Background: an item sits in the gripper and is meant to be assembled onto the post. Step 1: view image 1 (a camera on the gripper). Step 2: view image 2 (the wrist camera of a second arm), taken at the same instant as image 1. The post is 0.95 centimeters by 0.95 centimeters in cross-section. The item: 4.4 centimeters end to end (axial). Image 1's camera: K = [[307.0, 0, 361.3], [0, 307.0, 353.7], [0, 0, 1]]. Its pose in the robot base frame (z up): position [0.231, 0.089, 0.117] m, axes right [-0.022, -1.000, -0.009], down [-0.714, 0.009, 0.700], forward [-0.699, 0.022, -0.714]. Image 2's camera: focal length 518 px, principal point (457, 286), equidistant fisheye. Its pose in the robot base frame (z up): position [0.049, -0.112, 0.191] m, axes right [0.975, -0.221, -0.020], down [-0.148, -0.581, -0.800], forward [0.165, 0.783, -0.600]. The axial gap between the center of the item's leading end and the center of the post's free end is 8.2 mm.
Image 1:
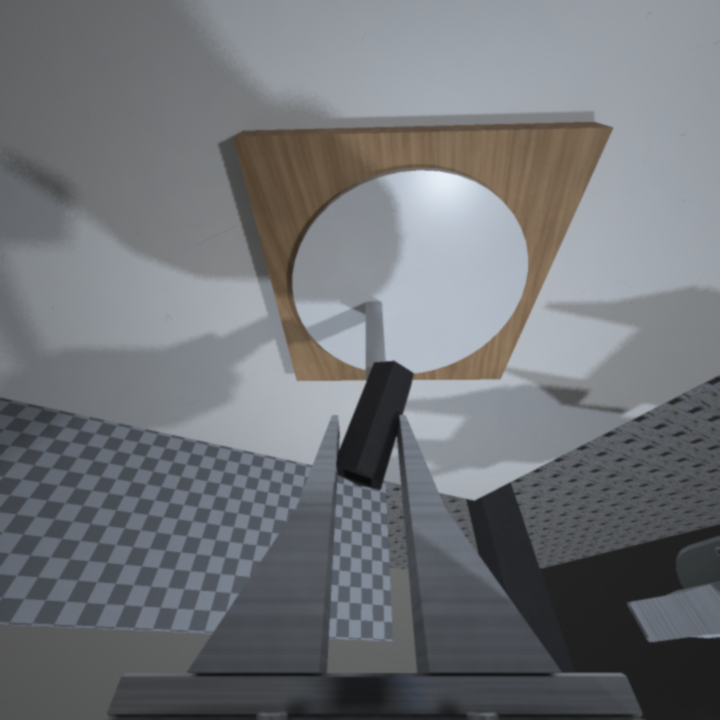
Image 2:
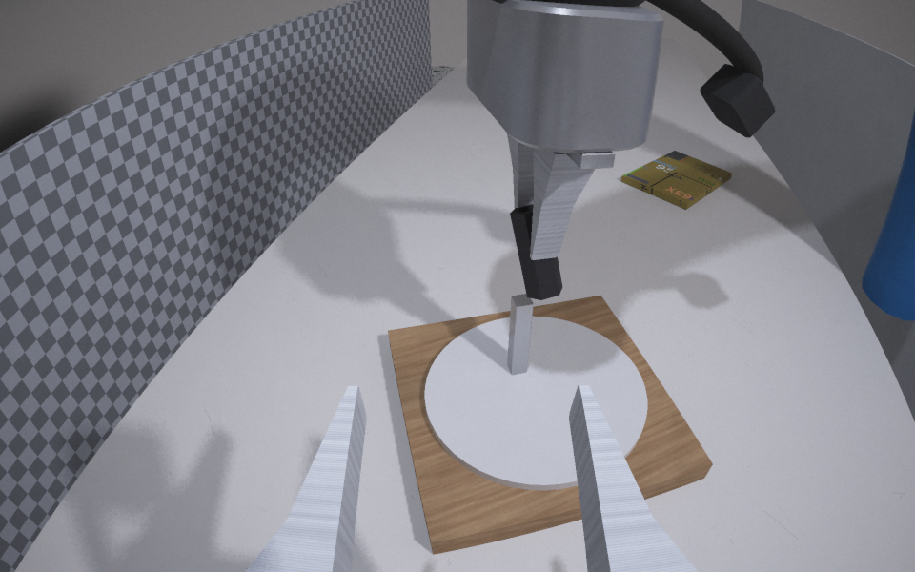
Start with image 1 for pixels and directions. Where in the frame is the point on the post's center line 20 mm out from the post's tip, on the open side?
(376, 410)
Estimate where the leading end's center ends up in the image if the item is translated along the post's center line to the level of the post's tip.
(391, 359)
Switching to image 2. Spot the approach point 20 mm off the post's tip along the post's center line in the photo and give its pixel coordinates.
(524, 268)
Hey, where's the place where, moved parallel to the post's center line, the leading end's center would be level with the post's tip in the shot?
(543, 305)
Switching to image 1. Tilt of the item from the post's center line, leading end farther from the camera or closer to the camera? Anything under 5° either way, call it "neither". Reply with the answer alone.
Closer
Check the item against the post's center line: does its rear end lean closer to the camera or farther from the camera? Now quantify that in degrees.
Farther, 7°
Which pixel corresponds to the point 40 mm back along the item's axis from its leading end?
(361, 465)
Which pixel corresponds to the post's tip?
(375, 374)
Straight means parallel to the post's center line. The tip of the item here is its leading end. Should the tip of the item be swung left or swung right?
It should be swung left.
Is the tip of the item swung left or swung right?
It's swung right.
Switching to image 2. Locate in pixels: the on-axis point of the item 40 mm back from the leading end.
(530, 217)
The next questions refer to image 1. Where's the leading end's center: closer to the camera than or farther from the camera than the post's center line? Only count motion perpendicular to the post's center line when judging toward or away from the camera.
Closer
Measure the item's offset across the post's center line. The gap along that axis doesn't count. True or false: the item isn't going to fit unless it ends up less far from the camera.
False
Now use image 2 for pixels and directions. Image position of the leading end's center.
(545, 292)
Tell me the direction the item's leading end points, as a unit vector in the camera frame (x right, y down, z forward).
[0.23, 0.92, 0.33]
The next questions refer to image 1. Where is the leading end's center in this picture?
(393, 373)
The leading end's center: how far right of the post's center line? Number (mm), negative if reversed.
7.6
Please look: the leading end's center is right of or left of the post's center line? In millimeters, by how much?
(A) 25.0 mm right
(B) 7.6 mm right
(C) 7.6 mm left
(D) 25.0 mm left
B
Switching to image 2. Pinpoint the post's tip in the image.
(522, 300)
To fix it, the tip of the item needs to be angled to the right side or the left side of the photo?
It needs to be angled to the left side.
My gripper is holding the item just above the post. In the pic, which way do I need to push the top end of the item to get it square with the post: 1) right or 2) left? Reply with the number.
1
